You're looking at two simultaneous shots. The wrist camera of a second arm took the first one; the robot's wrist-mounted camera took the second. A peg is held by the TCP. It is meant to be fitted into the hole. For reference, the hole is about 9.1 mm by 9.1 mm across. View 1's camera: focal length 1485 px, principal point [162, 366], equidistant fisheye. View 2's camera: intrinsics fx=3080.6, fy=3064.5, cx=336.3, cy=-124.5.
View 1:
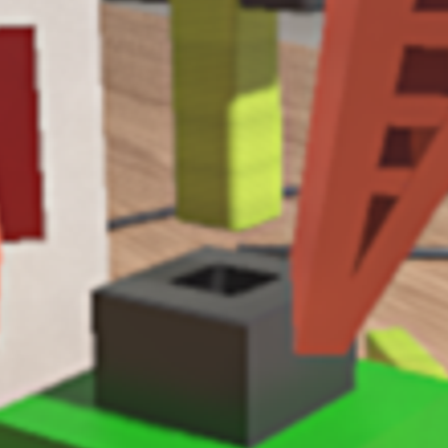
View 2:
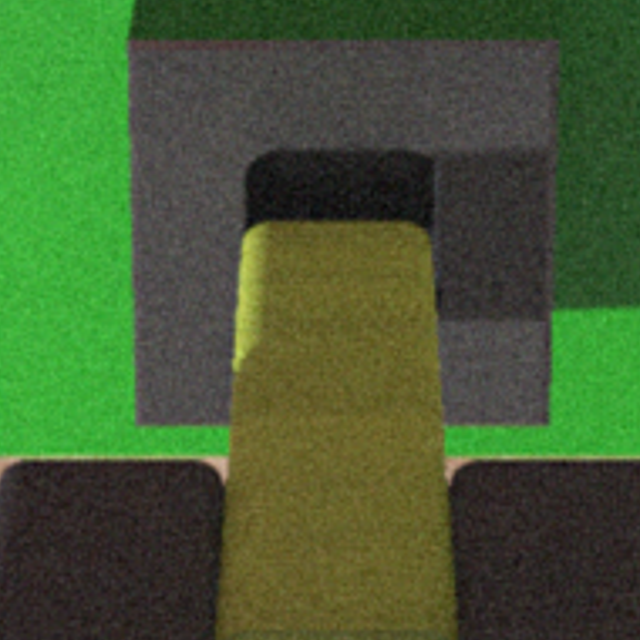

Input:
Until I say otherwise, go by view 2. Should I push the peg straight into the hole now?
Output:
Yes. It's lined up and straight, so guide it straight in.
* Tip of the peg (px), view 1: [228, 219]
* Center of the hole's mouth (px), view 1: [225, 279]
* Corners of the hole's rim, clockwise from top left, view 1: [161, 283], [216, 261], [288, 275], [235, 298]
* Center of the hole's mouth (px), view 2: [343, 241]
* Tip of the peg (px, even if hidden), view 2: [336, 304]
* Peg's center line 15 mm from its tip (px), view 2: [336, 467]
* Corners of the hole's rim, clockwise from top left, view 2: [243, 149], [443, 149], [441, 330], [244, 330]
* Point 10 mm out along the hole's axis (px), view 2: [343, 336]
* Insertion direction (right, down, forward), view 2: [0.00, -0.30, 0.95]
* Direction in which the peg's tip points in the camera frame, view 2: [0.00, -0.30, 0.95]
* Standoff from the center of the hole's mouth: 6 mm
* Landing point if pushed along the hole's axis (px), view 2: [336, 246]
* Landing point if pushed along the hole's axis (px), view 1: [229, 279]
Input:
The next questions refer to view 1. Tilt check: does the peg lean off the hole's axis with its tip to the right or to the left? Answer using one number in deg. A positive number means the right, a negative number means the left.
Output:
0.0
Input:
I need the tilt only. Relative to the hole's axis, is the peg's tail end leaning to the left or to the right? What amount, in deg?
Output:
0.0 degrees
